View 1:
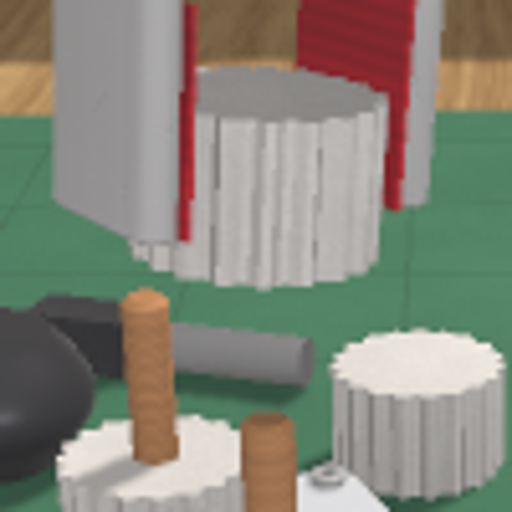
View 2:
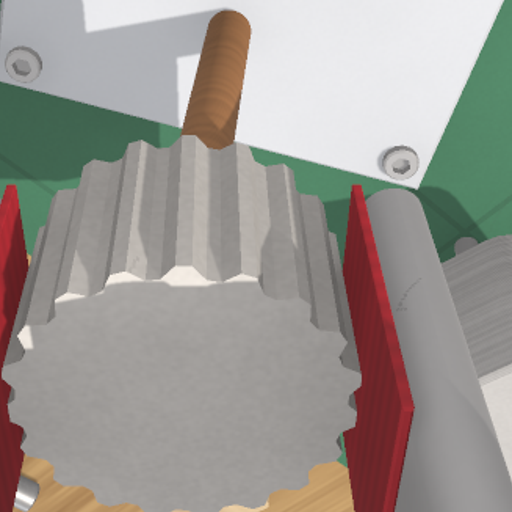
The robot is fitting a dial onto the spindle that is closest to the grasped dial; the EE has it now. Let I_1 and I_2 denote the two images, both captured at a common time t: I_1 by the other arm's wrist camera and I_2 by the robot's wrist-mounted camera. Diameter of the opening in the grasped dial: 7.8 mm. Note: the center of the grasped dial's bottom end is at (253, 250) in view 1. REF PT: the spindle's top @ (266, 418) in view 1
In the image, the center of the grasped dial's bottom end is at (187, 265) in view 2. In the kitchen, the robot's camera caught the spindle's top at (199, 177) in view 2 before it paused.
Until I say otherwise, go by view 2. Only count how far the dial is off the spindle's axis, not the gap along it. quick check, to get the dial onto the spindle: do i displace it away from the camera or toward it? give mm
away from the camera, 3.4 mm
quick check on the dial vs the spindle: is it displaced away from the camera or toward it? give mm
toward the camera, 3.4 mm
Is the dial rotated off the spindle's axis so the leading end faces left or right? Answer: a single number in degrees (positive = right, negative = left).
-5.6
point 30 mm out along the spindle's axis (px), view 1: (257, 202)
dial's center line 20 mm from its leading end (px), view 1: (259, 94)
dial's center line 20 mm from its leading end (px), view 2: (182, 404)
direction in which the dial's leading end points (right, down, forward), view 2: [0.00, -0.59, 0.81]
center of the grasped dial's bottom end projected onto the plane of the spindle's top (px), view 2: (208, 156)
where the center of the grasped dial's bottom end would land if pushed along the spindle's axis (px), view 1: (260, 408)
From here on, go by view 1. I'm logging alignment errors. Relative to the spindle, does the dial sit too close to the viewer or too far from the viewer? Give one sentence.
It sits too far from the viewer.
